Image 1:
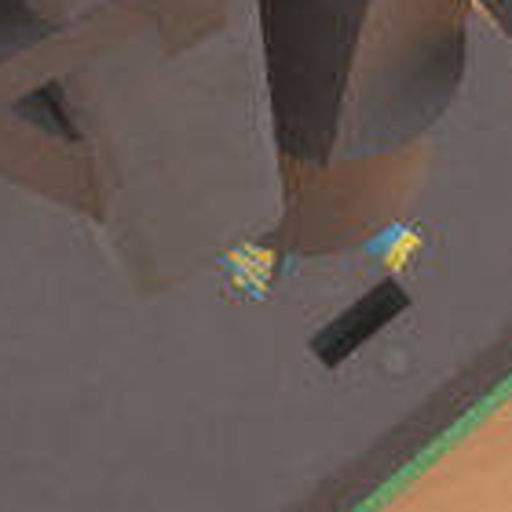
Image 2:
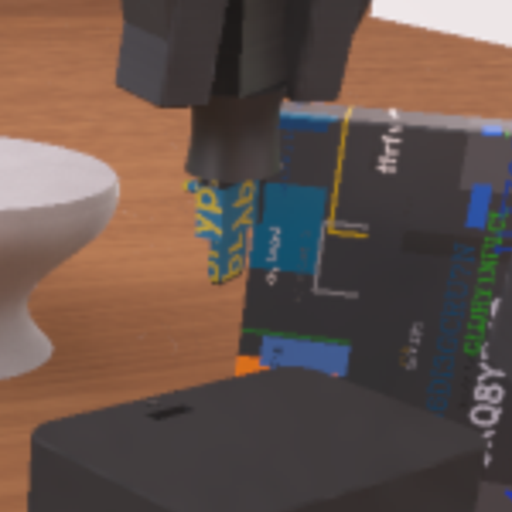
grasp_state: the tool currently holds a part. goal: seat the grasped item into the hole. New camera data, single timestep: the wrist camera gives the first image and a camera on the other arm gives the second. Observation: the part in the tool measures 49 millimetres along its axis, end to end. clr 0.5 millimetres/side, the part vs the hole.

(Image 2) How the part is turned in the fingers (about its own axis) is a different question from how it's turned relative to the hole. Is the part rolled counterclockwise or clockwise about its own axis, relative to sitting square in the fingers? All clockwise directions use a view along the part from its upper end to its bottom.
counterclockwise

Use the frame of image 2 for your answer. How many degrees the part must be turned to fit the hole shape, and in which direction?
11° clockwise

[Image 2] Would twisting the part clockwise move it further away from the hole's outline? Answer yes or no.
No

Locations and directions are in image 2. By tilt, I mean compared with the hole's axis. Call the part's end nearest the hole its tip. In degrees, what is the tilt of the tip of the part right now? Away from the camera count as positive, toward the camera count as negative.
+6°

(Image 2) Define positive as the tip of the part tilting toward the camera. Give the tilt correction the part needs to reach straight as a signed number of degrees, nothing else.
6

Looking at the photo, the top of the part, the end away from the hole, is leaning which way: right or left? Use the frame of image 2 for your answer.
left

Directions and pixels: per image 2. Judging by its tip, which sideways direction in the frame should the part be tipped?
Left

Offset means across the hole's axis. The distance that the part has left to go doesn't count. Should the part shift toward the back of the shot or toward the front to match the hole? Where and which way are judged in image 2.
Toward the front

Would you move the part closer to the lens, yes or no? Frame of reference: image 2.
Yes
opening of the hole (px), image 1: [360, 321]
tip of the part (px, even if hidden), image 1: [279, 259]
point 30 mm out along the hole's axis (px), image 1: [389, 198]
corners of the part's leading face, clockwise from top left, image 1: [298, 222], [314, 235], [260, 296], [243, 283]
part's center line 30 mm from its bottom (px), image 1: [330, 42]
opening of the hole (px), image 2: [170, 412]
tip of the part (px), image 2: [226, 279]
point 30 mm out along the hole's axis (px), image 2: [188, 231]
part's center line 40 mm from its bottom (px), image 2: [240, 16]
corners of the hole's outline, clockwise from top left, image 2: [144, 414], [184, 404], [196, 410], [156, 420]
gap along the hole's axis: 22.2 mm
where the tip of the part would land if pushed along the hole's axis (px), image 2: [211, 411]
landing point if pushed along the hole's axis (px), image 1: [273, 342]

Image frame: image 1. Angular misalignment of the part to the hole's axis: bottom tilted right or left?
left
